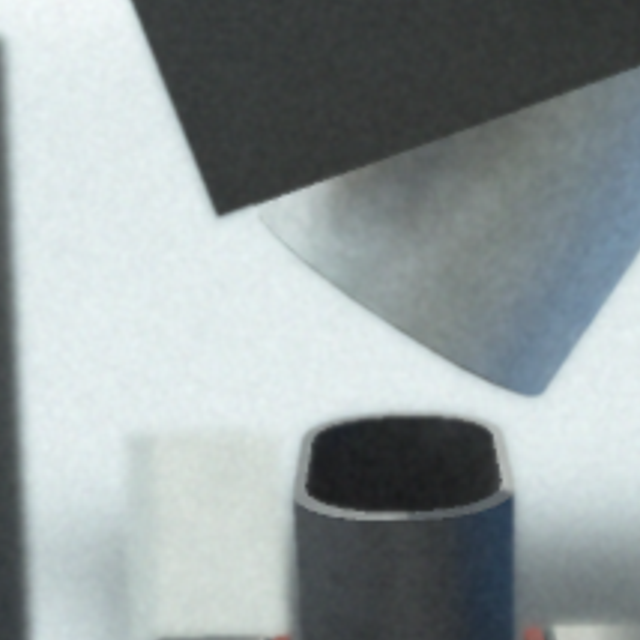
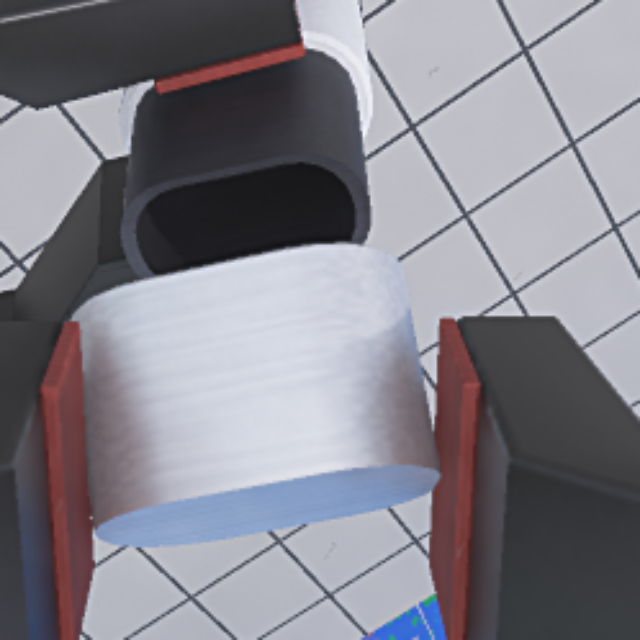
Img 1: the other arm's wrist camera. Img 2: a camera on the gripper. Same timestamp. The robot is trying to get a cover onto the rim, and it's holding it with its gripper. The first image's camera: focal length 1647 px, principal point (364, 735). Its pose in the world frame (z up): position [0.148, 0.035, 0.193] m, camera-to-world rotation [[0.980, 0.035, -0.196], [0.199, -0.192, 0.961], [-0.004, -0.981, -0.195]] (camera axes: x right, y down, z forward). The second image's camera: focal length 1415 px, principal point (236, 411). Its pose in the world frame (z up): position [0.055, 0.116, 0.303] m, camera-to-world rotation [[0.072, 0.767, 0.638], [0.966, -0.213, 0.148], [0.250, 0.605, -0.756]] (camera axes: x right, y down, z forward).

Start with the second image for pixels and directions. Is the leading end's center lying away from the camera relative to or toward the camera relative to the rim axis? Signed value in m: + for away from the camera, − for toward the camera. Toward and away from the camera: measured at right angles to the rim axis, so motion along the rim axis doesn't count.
0.0002
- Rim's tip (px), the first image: (402, 459)
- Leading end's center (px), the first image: (398, 282)
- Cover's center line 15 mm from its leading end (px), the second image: (260, 459)
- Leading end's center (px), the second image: (236, 300)
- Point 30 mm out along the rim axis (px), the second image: (245, 436)

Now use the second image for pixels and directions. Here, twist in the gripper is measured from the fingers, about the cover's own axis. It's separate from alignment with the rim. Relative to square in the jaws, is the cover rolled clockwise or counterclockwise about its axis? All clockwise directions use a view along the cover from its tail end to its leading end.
Counterclockwise
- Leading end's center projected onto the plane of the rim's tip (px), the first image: (403, 463)
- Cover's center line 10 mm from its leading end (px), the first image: (490, 134)

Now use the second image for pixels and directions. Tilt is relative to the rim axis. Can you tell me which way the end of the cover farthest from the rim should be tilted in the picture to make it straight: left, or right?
Left

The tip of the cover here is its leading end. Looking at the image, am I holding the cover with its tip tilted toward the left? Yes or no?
Yes
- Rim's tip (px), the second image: (245, 228)

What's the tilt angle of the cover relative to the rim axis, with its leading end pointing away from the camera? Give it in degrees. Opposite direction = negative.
-33
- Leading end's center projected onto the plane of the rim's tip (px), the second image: (236, 230)
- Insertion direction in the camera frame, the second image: [0.01, -0.66, 0.76]

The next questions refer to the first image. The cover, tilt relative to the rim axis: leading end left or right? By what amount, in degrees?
Left, 34°

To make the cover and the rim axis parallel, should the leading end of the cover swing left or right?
Right
